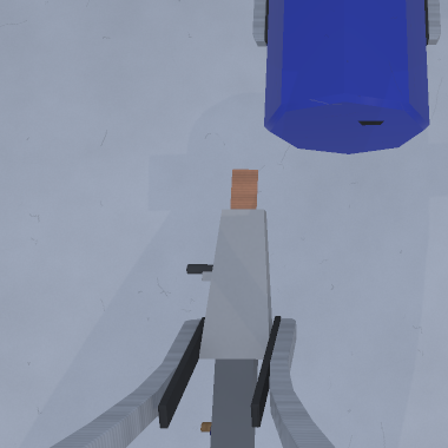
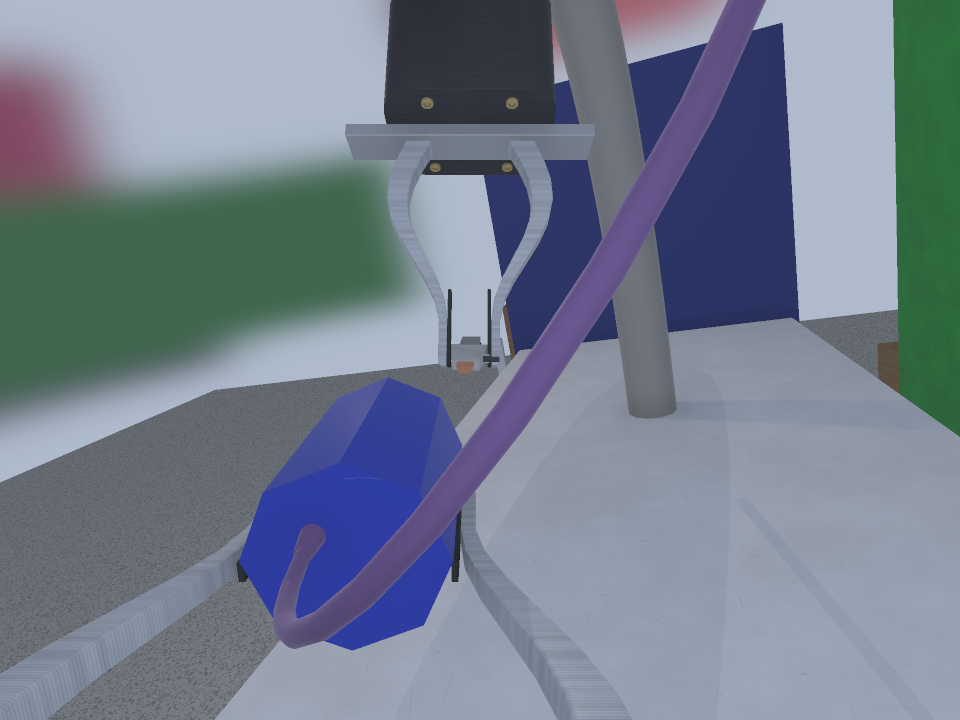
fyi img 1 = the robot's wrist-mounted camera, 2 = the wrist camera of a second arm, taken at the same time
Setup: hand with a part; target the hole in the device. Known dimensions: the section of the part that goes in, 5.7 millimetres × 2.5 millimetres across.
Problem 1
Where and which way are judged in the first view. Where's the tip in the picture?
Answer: (246, 170)
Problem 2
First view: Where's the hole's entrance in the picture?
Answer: (371, 122)
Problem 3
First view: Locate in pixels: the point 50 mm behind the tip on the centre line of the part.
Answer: (234, 413)
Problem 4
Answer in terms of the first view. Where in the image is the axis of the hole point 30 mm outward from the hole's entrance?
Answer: (372, 244)
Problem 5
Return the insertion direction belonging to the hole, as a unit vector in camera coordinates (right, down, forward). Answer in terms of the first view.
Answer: [-0.01, -0.95, 0.30]
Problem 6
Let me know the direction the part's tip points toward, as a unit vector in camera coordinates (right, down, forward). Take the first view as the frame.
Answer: [0.01, -0.98, 0.22]
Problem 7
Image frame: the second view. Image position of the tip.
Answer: (464, 369)
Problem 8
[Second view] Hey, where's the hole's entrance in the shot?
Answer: (370, 425)
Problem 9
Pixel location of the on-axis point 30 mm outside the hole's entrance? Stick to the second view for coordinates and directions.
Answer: (387, 394)
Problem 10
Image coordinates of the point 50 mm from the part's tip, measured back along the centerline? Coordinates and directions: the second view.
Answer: (470, 347)
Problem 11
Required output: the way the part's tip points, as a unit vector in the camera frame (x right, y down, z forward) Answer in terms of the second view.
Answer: [-0.02, 0.16, -0.99]
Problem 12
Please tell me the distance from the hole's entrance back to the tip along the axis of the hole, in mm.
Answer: 15.6 mm
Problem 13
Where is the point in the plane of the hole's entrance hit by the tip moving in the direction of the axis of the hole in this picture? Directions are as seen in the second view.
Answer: (463, 384)
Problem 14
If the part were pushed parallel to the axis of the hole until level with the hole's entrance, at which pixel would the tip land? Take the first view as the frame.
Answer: (249, 104)
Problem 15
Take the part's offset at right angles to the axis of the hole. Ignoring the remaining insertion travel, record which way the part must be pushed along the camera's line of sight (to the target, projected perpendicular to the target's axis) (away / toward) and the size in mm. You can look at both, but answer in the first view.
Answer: Away, 10.6 mm
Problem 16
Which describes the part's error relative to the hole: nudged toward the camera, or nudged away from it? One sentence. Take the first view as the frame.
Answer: It's nudged toward the camera.
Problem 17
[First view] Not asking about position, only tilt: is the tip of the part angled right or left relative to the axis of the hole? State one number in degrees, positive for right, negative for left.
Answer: 1
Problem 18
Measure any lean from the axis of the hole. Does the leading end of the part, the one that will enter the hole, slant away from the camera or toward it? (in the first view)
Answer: toward
